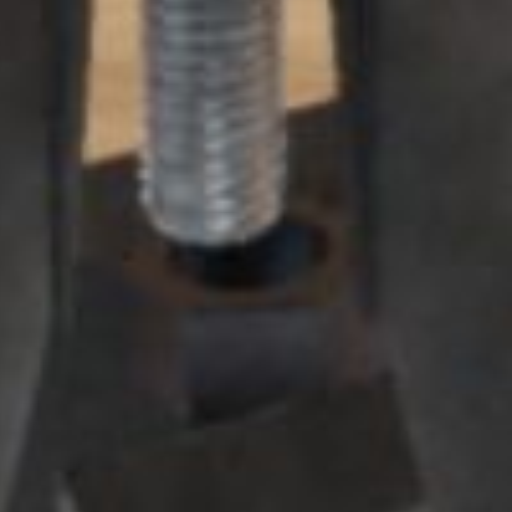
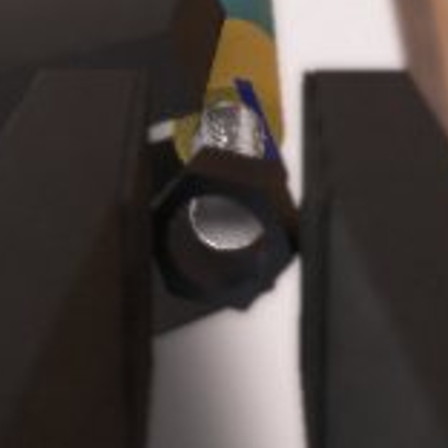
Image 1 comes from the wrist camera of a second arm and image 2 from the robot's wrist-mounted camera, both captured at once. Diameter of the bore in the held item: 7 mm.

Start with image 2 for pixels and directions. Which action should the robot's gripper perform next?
Swing the held item's tail end 13 degrees right, pivoting on its leading end. Move the held item 1.6 mm to the far side. Then guide it straight on.
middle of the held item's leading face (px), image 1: [248, 250]
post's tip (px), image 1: [213, 199]
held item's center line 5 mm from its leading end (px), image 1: [257, 361]
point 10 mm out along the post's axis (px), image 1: [215, 392]
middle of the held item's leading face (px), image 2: [233, 212]
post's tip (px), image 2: [229, 213]
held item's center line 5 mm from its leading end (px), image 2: [217, 242]
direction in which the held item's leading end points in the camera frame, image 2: [0.19, -0.31, 0.93]
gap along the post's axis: 3.3 mm
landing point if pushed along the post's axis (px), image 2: [232, 193]
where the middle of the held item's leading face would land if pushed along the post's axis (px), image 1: [248, 187]
